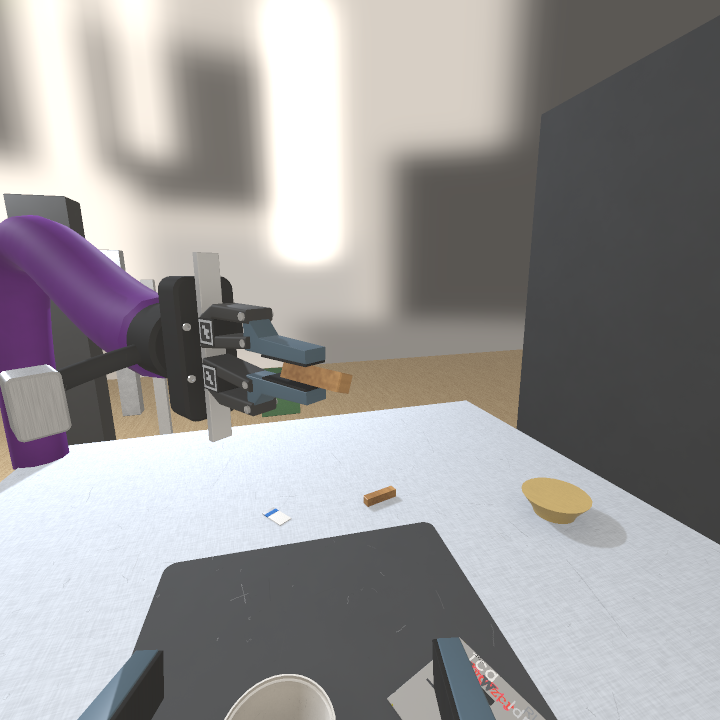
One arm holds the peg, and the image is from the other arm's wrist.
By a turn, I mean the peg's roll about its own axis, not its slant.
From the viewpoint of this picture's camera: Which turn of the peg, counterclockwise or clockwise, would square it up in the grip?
Counterclockwise
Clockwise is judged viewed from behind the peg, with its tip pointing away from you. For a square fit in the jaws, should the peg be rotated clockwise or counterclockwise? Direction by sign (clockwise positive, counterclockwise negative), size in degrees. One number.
20
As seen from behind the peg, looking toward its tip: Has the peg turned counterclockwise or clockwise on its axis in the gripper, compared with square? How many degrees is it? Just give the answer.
Counterclockwise, 20 degrees
